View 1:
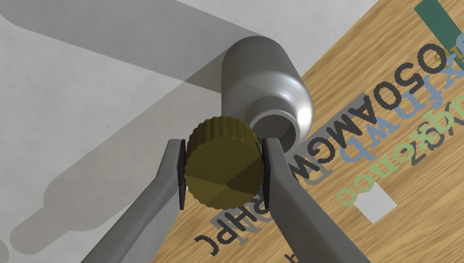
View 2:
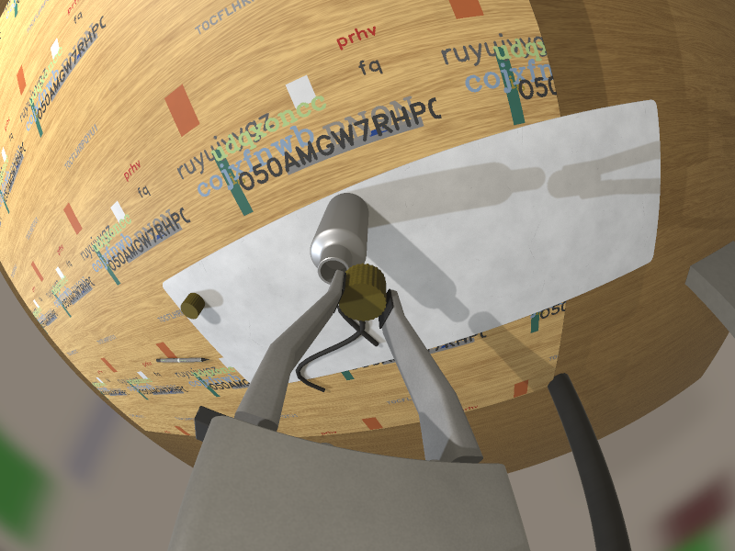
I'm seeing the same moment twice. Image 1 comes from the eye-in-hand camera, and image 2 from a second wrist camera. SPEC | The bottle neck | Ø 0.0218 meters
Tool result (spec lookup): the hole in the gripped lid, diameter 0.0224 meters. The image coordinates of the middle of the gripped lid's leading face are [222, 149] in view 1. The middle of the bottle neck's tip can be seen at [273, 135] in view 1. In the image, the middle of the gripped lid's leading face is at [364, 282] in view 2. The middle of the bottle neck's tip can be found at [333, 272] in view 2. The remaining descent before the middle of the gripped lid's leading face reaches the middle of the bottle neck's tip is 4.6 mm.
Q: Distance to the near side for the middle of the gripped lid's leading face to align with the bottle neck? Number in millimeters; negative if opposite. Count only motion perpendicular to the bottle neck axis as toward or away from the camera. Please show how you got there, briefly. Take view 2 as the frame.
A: View 2: leading end at [364, 282], bottle neck at [333, 272]
View 1: leading end at [222, 149], bottle neck at [273, 135]
Let g be the gap along the axis, d the offset away from view 2's camera, and s the offset to the right in view 2
s ≈ 20.3 mm
In view 2 it looks 2.1 mm out along the axis: 0.55 g + 0.83 d - 0.08 s = 2.1
In view 1 it looks 0.2 mm out along the axis: 0.38 g - 0.92 d - 0.01 s = 0.2
Solving: g = 4.6 mm, d = 1.5 mm
So: 1.5

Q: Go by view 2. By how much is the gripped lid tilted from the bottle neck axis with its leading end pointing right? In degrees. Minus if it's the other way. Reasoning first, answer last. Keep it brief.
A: Leading end at [364, 282]
20 mm back along its center line: [362, 301]
If it were straight, that would be at [363, 301]
The difference has a component of 0.8 px left
At about 1.71 px/mm, that's 0.8 / 1.71 = 0.5 mm
Its tail end leans asin(0.5 / 20) = 1° that way, so its leading end points right
So: 1

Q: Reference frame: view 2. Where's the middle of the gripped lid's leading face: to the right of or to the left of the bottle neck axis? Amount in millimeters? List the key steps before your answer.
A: Leading end at [364, 282], bottle neck at [333, 272]
Gap along the axis ≈ 4.6 mm
Pushed straight on, it lands at [364, 278]
Its miss has a component of 31.2 px right
Scale that way ≈ 1.54 px/mm
Offset = 31.2 / 1.54 = 20.3 mm
So: Right, 20.3 mm
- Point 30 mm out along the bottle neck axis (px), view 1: [282, 168]
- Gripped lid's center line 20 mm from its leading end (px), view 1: [224, 172]
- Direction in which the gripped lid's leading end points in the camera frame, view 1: [-0.04, -0.36, 0.93]
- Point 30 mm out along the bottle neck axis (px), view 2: [327, 300]
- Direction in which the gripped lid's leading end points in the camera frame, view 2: [0.05, -0.54, 0.84]
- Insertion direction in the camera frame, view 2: [0.02, -0.55, 0.83]
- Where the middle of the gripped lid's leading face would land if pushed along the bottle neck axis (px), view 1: [222, 145]
